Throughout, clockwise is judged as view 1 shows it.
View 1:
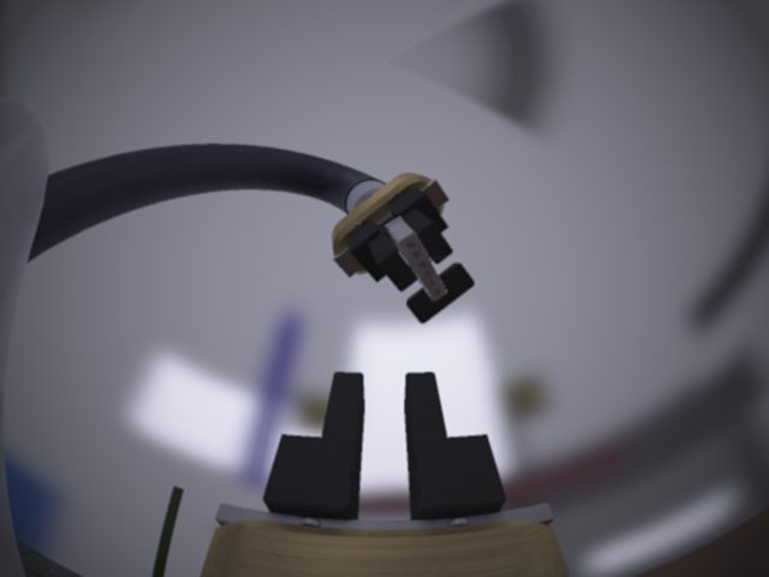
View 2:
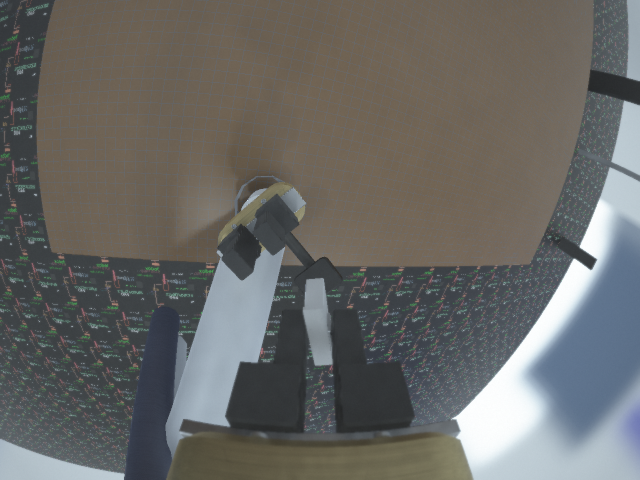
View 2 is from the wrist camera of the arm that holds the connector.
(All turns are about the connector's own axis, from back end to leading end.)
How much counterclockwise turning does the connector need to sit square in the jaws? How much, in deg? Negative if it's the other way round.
6

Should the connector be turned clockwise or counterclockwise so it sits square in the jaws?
Counterclockwise
